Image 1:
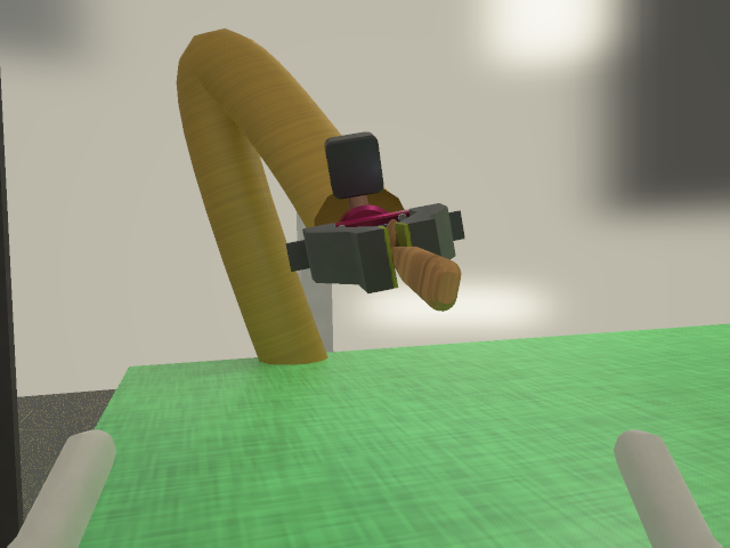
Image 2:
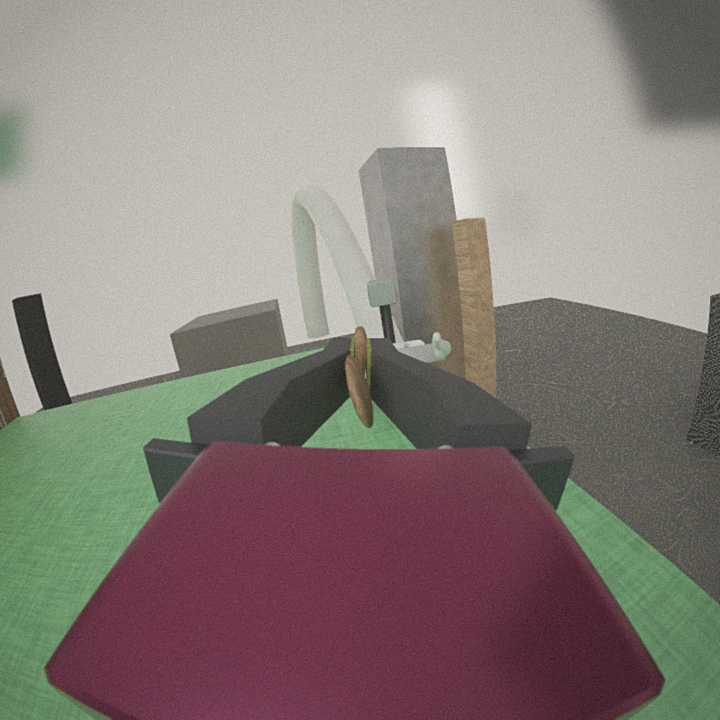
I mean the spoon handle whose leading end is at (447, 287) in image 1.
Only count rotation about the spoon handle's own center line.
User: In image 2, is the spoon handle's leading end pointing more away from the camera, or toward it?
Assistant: away
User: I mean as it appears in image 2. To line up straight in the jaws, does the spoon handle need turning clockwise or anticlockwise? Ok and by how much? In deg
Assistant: clockwise, 21 degrees
